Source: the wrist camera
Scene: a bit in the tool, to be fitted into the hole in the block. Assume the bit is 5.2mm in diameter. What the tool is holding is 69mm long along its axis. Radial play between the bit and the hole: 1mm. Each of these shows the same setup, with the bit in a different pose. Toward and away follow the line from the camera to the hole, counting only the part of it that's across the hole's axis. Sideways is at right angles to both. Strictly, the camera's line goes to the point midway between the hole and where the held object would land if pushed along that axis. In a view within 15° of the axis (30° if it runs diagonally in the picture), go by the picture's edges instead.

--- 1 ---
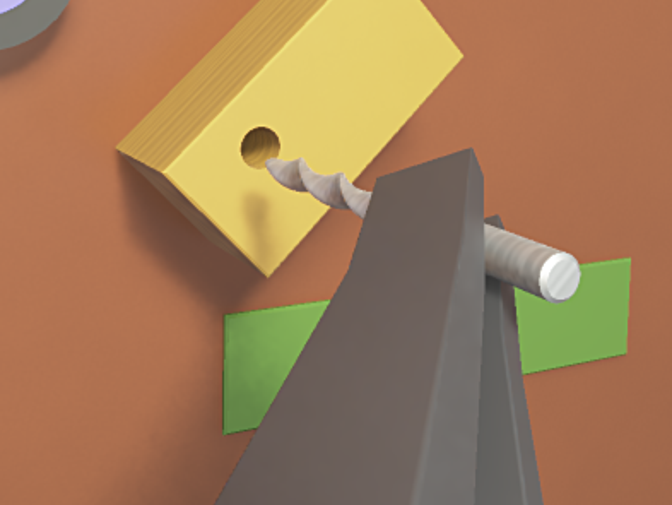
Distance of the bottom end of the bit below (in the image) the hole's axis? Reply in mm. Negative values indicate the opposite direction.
1.7
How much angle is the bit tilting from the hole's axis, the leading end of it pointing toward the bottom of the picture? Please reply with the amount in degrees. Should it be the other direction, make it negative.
0
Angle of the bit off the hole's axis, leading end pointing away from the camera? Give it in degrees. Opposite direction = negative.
0
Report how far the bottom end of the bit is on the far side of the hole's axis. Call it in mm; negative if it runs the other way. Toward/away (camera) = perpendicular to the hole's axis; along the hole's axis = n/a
-1.6
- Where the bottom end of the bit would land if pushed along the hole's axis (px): [248, 154]
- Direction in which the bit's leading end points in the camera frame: [-0.50, -0.09, 0.86]

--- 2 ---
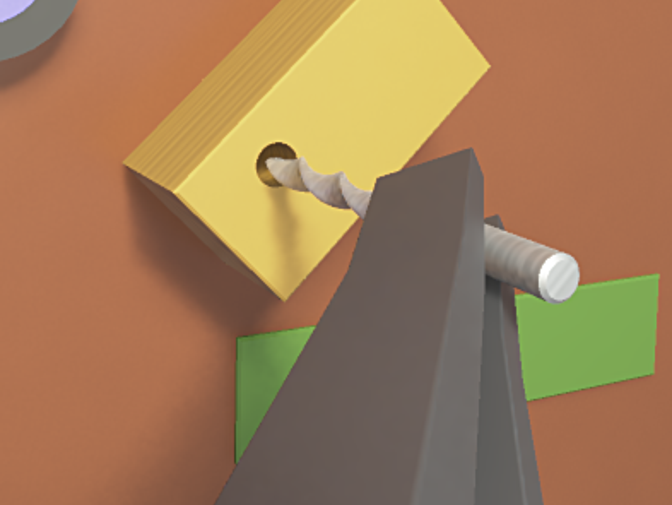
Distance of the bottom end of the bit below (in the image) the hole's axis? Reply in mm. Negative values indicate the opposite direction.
0.0
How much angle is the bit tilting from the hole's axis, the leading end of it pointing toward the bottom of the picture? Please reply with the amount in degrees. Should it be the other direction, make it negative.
0
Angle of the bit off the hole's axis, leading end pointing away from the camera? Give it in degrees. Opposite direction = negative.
0
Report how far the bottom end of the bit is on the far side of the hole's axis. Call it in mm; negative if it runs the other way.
0.0
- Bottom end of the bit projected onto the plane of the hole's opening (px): [277, 164]
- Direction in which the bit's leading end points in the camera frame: [-0.50, -0.10, 0.86]

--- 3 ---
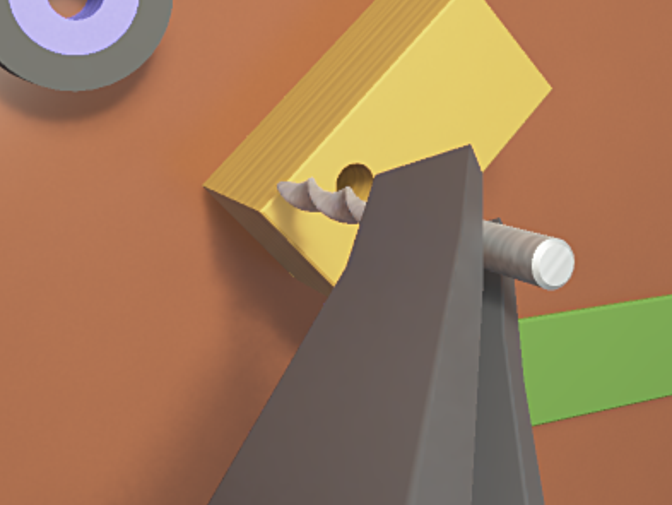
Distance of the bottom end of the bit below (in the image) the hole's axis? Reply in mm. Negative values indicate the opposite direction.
4.1
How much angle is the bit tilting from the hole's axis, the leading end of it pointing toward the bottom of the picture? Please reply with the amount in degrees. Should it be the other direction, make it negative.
2
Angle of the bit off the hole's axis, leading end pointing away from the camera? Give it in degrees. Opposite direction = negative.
2
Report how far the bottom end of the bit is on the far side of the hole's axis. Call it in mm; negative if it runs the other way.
-11.9
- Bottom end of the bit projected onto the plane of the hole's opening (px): [284, 186]
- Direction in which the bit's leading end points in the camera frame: [-0.47, -0.02, 0.89]

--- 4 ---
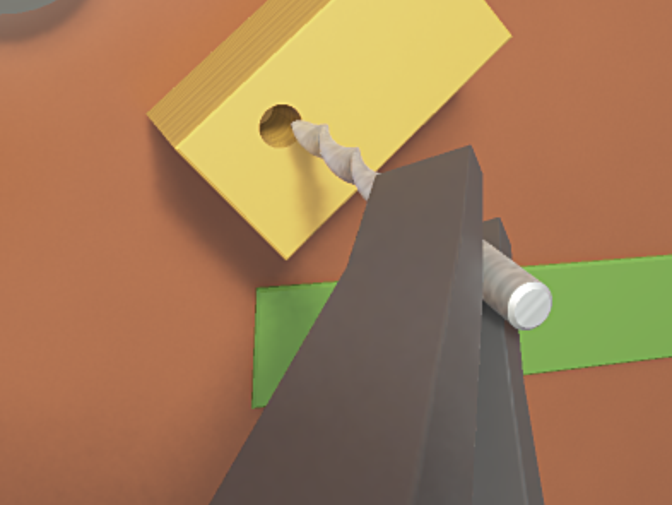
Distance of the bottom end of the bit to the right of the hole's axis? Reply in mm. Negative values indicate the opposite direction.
3.2
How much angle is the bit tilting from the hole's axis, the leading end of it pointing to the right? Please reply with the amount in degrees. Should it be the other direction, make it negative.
-2
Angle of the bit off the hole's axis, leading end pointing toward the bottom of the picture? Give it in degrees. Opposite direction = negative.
-3
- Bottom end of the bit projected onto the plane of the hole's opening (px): [300, 124]
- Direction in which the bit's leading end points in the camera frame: [-0.40, -0.22, 0.89]

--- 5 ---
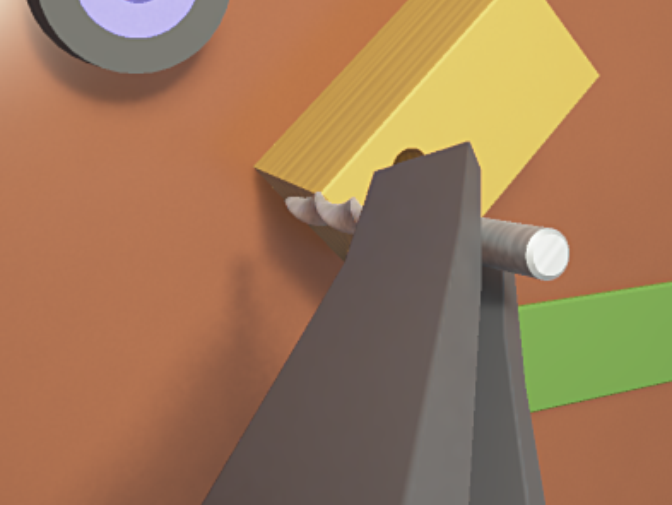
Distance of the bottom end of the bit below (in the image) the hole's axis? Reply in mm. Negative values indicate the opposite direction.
11.8
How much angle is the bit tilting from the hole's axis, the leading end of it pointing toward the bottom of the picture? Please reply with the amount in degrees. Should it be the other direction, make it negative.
5
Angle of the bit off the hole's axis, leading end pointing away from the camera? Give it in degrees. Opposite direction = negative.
6
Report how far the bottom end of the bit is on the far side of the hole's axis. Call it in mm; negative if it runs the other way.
-17.2
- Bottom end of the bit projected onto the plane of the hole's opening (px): [298, 204]
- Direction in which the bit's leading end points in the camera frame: [-0.44, 0.03, 0.90]

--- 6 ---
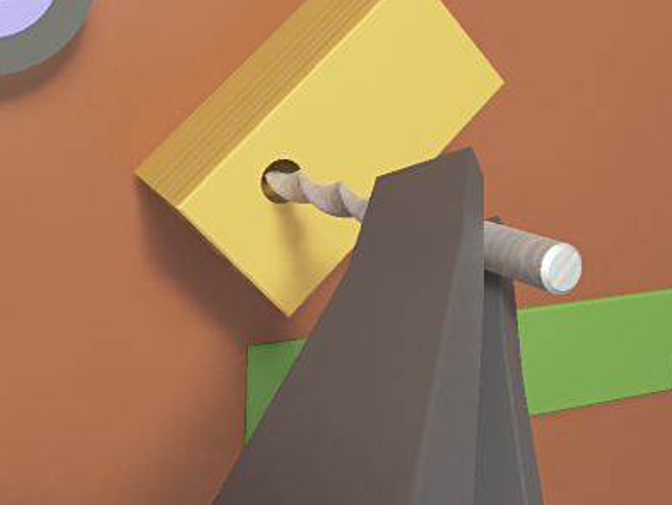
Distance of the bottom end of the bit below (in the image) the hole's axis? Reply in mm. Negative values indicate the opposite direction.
0.0
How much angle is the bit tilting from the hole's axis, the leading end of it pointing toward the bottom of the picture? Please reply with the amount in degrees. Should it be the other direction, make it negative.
5
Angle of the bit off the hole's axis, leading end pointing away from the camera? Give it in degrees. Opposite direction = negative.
-1
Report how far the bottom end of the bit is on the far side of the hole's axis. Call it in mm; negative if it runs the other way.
-0.6
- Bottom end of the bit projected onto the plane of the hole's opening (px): [279, 179]
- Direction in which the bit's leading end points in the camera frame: [-0.50, -0.05, 0.86]
